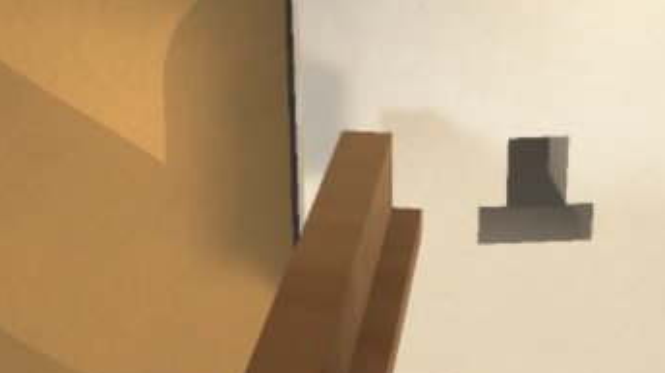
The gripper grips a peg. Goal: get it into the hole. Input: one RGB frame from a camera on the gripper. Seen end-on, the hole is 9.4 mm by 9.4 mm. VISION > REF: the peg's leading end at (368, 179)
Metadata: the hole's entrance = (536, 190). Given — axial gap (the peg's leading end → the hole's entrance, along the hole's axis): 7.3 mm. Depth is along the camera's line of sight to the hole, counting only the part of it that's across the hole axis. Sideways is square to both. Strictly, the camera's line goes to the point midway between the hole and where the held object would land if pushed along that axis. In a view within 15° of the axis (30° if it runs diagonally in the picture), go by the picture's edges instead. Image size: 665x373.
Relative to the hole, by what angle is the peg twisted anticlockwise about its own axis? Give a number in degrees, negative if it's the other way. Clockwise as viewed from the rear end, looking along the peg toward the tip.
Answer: -1

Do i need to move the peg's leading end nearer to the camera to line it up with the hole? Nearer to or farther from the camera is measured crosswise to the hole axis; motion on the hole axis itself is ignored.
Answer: No

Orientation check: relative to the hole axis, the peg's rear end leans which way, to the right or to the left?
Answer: Left

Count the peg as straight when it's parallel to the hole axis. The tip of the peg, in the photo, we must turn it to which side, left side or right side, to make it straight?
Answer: left
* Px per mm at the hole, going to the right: 12.5
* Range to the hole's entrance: 10.8 cm
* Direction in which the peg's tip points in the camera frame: [0.22, -0.36, 0.91]
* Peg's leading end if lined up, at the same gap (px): (556, 229)
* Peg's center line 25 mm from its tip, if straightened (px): (405, 354)
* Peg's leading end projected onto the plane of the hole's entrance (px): (360, 143)
